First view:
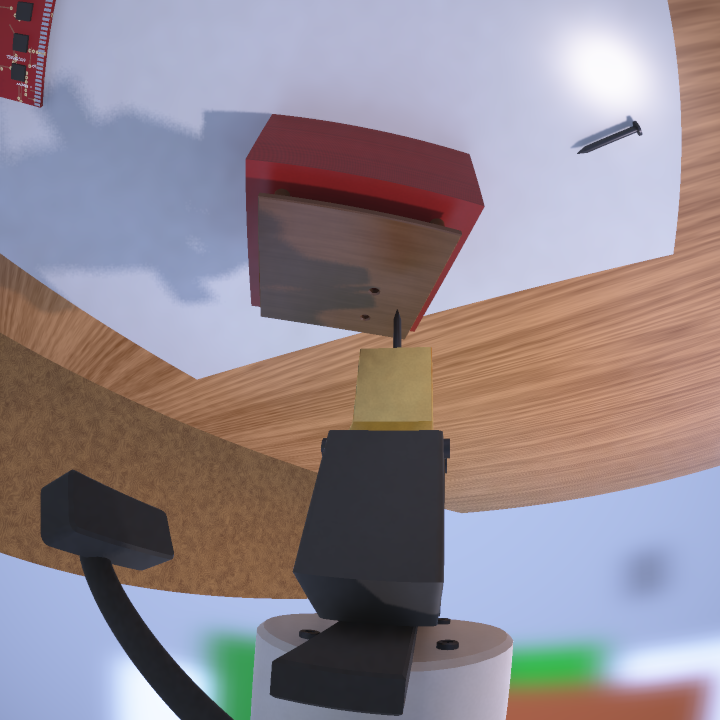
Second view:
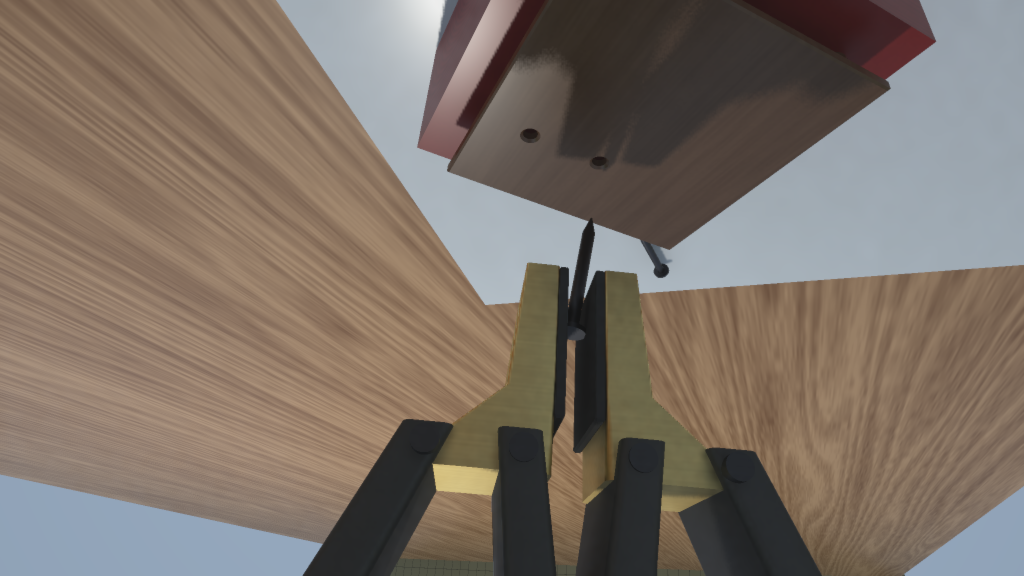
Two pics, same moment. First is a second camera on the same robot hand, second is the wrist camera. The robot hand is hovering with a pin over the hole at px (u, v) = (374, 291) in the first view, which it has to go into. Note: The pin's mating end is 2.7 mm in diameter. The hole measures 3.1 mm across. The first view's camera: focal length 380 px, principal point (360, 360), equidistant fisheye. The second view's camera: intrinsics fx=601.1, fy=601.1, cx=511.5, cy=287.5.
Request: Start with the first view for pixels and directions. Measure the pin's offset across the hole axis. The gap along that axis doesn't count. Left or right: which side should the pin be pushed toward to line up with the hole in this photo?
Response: left
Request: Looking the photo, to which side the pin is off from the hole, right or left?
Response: Right
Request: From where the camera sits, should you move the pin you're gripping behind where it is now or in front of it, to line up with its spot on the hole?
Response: Behind
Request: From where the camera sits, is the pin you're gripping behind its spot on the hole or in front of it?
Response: In front
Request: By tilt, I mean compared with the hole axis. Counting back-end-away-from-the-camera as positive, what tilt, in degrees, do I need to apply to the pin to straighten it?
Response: -8 degrees
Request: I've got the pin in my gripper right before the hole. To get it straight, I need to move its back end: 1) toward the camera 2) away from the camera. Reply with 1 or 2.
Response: 1
